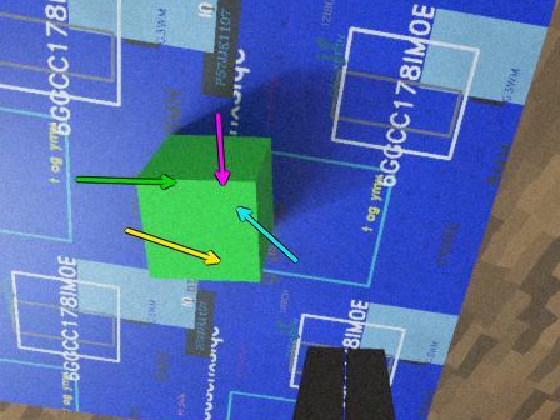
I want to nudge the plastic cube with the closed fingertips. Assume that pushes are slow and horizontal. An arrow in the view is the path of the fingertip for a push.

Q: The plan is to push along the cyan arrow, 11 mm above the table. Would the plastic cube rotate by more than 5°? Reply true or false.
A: false
